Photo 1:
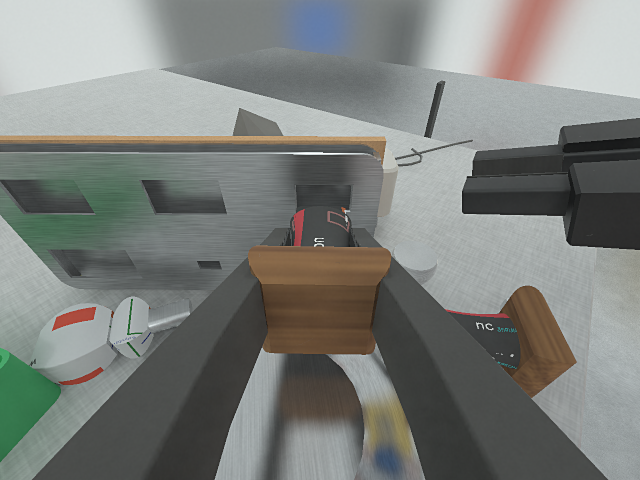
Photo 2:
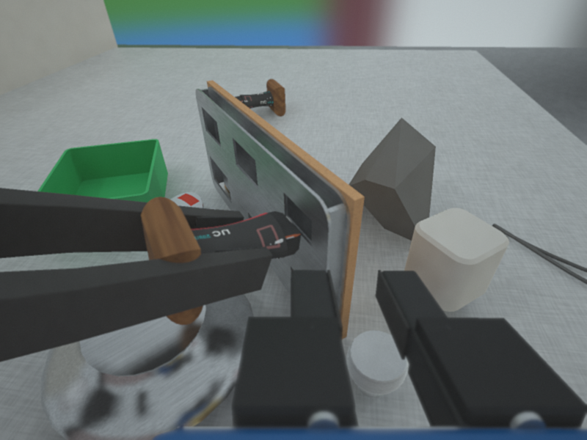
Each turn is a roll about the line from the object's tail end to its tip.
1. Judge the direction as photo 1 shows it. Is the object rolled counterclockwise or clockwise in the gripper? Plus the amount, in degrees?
1° clockwise

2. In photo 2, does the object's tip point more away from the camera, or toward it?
Away

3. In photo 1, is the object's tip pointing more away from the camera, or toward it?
Away
